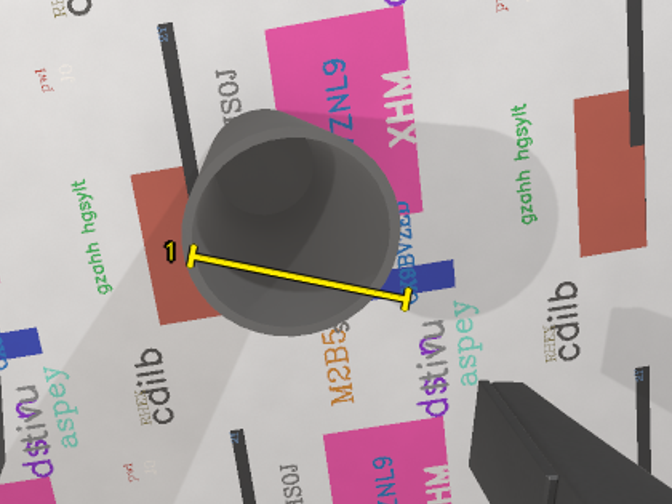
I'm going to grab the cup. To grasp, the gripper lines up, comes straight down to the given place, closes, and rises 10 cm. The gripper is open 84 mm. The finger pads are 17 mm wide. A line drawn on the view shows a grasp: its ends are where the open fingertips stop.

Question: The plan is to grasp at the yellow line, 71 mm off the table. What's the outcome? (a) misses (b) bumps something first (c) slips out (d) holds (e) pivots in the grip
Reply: b
